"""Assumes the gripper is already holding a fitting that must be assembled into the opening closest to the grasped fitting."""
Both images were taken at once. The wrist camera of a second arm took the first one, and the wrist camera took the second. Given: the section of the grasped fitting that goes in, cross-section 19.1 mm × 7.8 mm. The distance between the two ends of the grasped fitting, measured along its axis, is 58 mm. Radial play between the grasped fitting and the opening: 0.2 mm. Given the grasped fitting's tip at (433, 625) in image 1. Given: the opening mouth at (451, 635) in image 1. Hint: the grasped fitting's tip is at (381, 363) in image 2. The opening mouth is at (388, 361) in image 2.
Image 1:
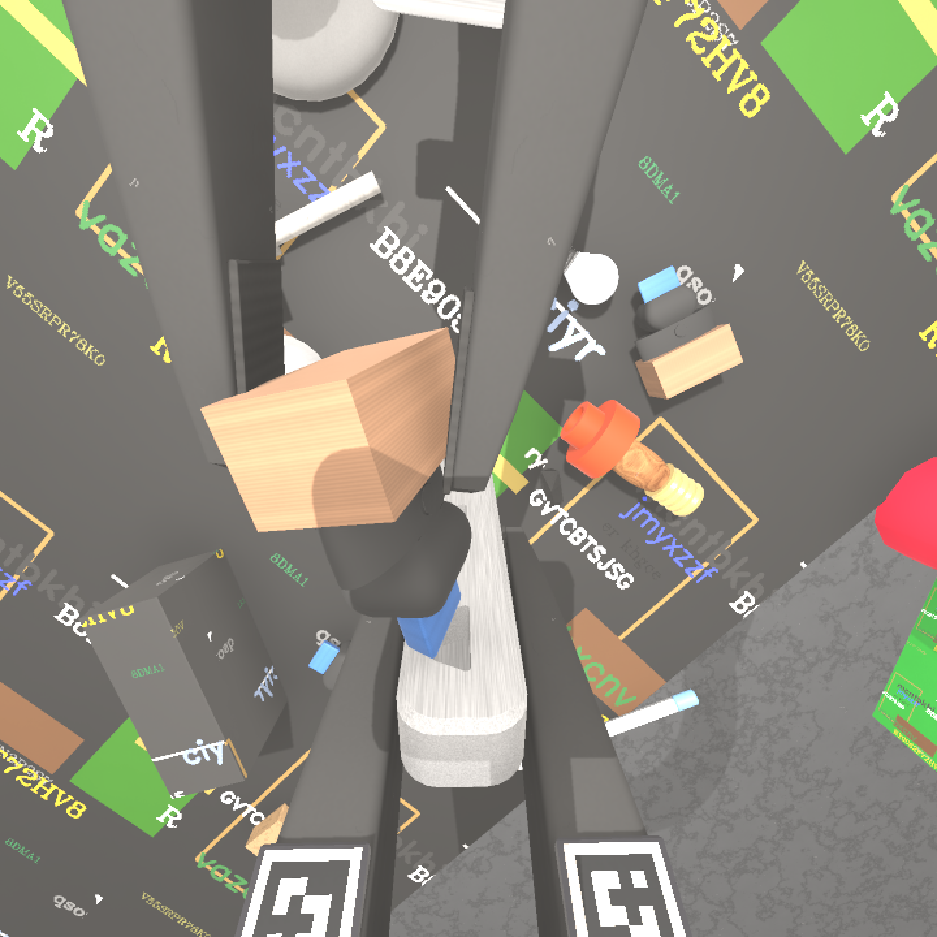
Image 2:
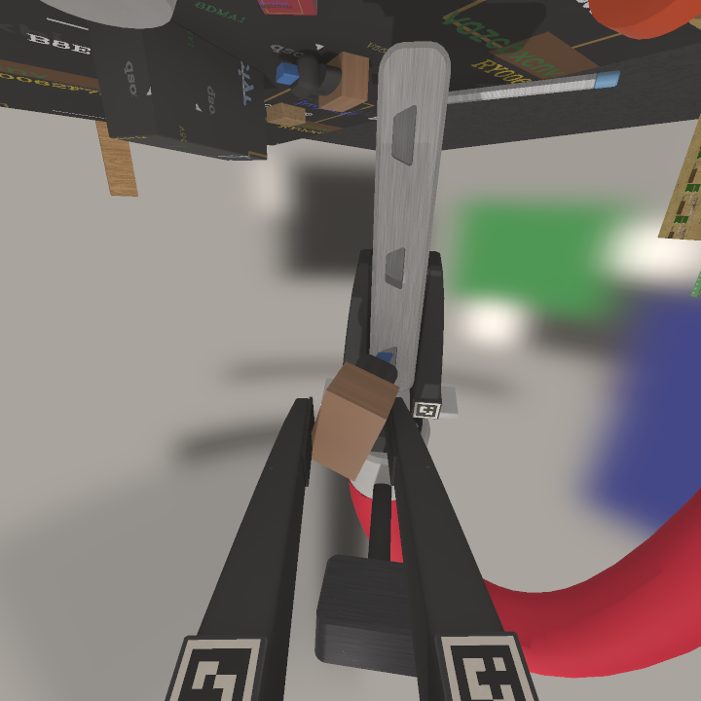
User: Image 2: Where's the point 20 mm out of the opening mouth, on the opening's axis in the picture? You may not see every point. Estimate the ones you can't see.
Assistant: (387, 384)
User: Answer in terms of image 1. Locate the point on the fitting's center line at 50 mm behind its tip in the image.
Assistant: (359, 404)
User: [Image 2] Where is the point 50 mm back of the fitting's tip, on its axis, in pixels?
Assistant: (348, 426)
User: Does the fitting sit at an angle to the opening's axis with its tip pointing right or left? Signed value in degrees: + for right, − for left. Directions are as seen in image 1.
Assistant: 13
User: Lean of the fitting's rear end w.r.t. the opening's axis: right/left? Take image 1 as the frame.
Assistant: left
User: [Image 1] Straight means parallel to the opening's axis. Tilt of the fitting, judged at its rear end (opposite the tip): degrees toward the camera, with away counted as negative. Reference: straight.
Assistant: -2°
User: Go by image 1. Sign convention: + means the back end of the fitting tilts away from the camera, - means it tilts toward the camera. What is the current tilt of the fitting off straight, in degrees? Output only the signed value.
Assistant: +2
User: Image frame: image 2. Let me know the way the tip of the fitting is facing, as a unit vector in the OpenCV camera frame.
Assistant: [0.34, -0.49, 0.80]
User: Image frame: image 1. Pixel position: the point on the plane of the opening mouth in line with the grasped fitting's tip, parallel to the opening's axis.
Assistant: (433, 635)
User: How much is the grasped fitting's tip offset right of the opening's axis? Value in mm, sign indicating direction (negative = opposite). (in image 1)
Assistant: -3.8
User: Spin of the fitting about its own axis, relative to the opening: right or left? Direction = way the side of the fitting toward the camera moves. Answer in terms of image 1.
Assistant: left
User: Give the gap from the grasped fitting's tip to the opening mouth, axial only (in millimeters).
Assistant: 2.8 mm
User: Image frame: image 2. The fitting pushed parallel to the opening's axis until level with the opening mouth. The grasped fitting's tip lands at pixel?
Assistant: (381, 360)
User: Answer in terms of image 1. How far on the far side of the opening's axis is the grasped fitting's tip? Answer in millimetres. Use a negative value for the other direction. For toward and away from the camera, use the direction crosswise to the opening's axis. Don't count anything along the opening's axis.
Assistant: 0.4
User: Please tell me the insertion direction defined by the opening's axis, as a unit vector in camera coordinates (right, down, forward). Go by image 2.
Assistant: [0.11, -0.54, 0.84]
